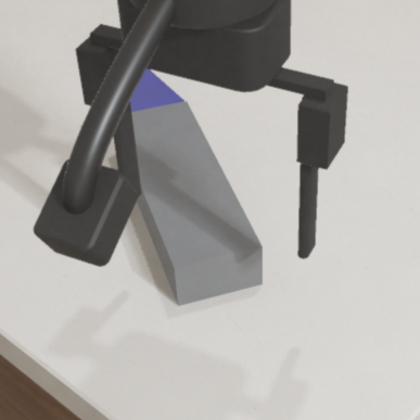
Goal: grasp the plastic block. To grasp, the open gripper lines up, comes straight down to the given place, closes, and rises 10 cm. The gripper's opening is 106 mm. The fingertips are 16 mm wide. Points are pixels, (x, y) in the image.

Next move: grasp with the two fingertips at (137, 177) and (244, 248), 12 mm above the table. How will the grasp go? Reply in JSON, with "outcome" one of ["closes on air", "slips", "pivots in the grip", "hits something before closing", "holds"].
{"outcome": "hits something before closing"}
